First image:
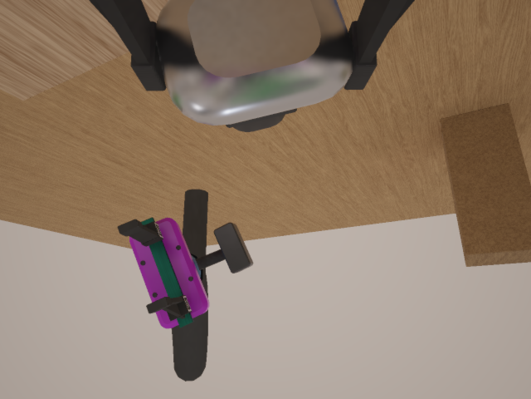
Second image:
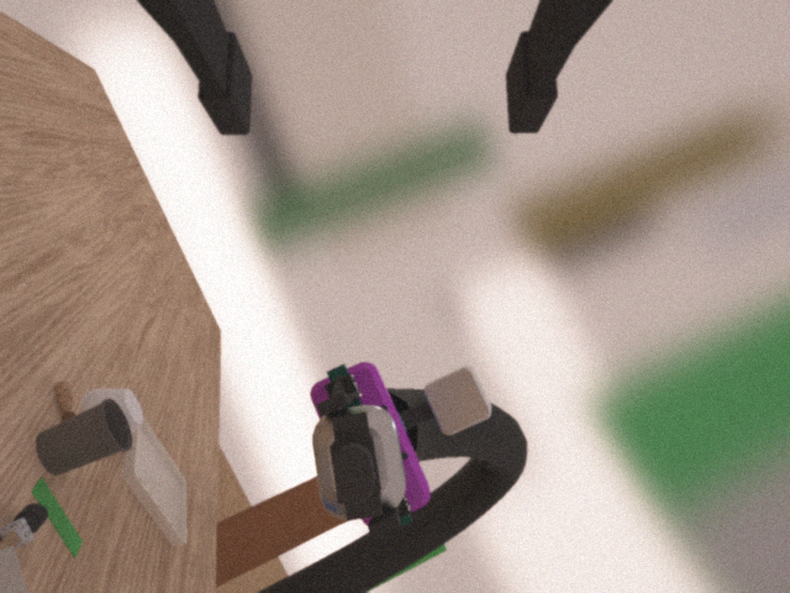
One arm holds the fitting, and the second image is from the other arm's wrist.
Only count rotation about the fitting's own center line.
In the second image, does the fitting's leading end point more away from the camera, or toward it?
Toward

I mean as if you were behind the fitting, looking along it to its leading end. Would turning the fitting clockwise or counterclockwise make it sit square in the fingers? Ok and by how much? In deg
Clockwise, 14°

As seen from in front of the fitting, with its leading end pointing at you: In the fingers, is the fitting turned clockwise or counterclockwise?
Clockwise
